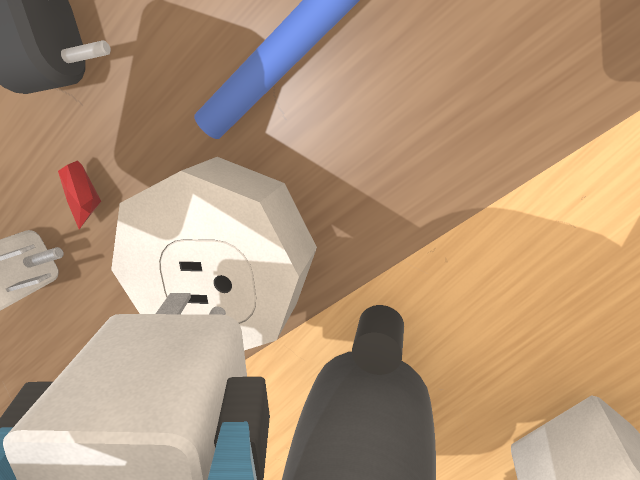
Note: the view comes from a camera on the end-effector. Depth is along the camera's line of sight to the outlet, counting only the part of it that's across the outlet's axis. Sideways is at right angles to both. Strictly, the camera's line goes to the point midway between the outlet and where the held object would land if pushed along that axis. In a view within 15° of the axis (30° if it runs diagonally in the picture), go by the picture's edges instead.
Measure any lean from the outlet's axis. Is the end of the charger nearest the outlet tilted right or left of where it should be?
left
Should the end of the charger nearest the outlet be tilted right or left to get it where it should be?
right
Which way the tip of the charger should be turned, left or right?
It should be turned to the right.
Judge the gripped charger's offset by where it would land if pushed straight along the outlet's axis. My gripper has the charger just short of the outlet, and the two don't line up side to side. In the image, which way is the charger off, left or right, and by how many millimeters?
Right, 4.9 mm
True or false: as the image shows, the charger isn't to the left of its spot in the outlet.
True
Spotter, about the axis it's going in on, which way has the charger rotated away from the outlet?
Clockwise
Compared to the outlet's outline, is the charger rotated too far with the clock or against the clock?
with
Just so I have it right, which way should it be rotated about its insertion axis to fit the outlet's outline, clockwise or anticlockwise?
Anticlockwise
